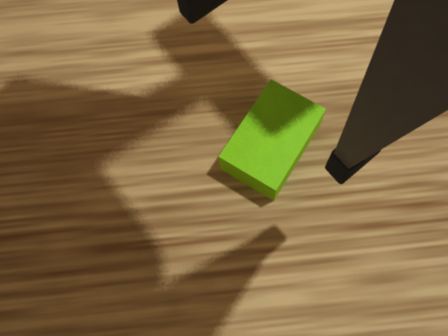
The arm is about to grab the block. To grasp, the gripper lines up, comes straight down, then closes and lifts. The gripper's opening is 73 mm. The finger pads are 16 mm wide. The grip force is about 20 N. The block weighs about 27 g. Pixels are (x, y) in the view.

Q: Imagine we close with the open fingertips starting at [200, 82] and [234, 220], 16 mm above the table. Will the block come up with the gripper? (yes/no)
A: no
